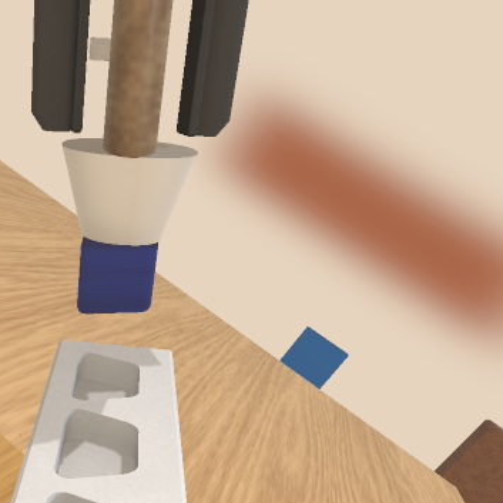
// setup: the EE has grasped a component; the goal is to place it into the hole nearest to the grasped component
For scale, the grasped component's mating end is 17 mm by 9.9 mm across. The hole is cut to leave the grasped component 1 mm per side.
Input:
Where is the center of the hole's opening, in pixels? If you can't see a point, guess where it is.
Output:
(99, 443)
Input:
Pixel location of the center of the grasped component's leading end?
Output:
(115, 295)
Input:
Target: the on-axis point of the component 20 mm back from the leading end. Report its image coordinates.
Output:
(129, 150)
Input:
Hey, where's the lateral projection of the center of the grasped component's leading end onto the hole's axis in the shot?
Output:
(111, 306)
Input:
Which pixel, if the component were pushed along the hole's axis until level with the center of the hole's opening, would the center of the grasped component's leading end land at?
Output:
(102, 427)
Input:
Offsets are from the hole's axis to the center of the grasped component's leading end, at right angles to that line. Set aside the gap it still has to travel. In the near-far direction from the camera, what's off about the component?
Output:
It's too far from the camera.
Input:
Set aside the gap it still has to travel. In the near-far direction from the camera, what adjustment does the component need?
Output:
Move it nearer the camera.
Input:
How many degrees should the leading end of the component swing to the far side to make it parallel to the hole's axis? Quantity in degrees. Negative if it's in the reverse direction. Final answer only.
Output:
0
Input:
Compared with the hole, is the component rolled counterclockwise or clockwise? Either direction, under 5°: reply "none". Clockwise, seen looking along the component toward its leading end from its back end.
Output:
none
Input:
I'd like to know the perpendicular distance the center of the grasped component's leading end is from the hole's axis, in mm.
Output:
4.5
